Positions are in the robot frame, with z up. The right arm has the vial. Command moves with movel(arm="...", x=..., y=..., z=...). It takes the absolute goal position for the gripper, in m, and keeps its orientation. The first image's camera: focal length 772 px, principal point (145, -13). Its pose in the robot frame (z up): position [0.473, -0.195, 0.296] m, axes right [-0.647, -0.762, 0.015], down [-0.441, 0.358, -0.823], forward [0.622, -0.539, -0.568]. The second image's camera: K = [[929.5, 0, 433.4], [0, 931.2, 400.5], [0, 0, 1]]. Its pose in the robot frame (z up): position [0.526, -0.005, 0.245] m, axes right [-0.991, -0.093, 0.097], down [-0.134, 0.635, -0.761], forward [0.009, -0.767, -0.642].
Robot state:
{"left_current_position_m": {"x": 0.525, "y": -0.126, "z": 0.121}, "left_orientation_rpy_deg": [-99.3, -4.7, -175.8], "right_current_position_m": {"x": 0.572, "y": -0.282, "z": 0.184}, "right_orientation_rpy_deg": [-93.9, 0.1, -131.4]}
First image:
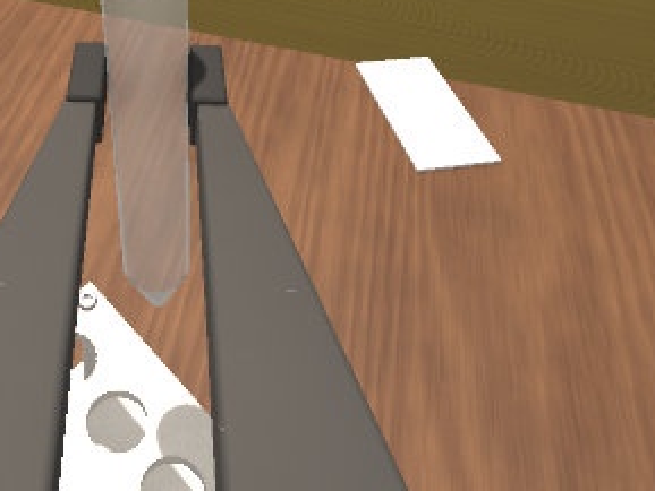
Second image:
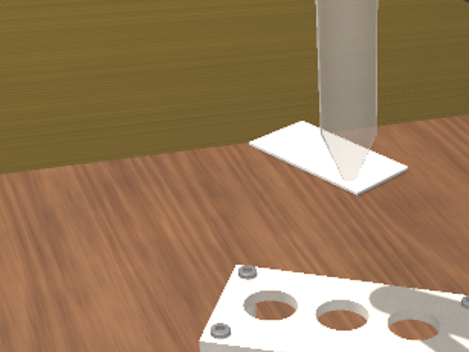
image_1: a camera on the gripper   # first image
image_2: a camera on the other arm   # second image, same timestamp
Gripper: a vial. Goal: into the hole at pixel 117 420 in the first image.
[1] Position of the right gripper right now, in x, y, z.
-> {"x": 0.572, "y": -0.282, "z": 0.184}
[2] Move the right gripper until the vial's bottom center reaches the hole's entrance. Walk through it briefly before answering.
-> Now at {"x": 0.572, "y": -0.282, "z": 0.184}
Move by {"x": -0.002, "y": 0.016, "z": -0.043}
x: 0.572 - 0.002 = 0.570
y: -0.282 + 0.016 = -0.266
z: 0.184 - 0.043 = 0.141
Answer: movel(arm="right", x=0.570, y=-0.266, z=0.141)
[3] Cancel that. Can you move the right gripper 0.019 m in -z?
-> movel(arm="right", x=0.572, y=-0.282, z=0.165)
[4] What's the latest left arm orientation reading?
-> [-99.3, -4.7, -175.8]
